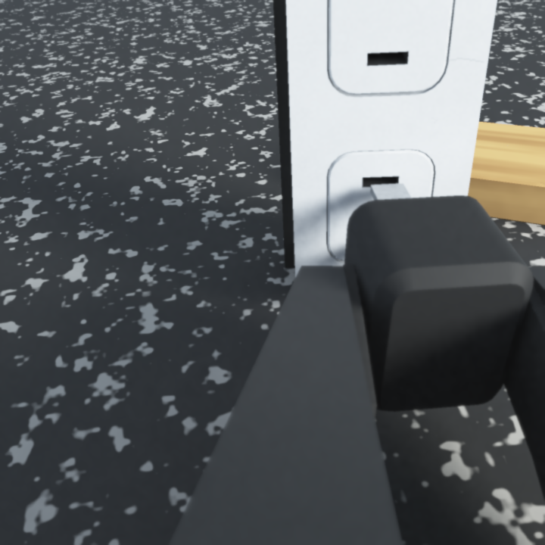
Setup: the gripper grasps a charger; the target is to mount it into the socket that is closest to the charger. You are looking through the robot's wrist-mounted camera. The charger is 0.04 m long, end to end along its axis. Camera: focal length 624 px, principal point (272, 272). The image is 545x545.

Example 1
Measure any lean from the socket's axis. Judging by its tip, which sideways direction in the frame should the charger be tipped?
Right

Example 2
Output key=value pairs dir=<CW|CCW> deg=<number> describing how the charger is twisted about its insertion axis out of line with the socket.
dir=CW deg=2
